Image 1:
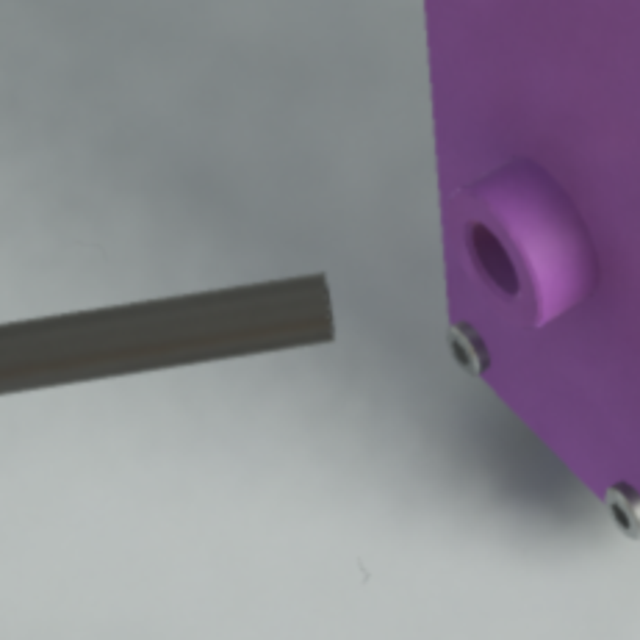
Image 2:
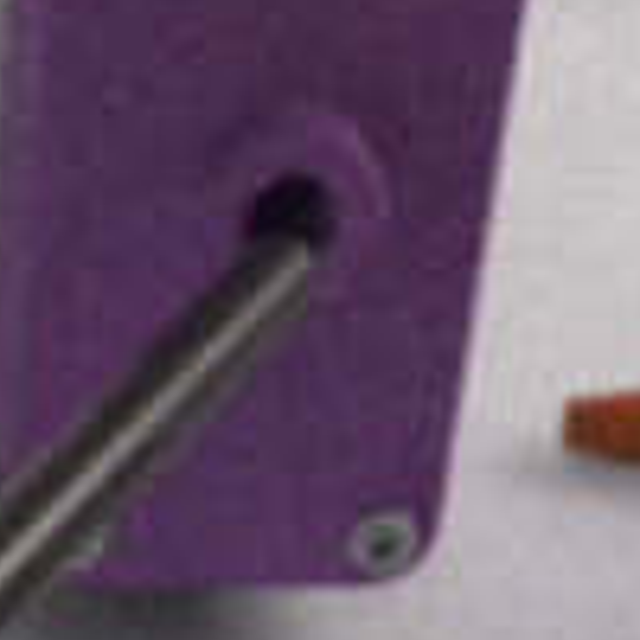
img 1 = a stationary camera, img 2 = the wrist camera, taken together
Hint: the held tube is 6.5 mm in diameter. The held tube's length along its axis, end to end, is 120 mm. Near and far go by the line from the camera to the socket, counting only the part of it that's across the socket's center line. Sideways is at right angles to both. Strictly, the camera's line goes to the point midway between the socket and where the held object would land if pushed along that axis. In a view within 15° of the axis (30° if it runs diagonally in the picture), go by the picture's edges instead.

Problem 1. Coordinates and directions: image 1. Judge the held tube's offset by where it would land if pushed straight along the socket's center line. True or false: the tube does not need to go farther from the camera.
True
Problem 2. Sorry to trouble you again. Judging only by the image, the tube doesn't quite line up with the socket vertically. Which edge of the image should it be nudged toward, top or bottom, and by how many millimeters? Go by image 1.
Bottom, 3.9 mm
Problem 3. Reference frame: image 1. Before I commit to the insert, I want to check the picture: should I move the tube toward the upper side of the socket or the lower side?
Move it toward the lower side in the picture.
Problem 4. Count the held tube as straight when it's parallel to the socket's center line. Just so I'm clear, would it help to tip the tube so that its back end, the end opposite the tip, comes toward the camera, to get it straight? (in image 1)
Yes
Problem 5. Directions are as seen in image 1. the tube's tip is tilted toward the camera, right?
yes
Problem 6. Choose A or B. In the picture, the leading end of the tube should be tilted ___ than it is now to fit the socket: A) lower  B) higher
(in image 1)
B
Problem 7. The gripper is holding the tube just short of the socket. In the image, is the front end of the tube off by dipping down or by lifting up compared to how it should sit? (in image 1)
down
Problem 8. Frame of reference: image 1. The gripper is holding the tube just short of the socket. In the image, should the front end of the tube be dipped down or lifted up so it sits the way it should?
up
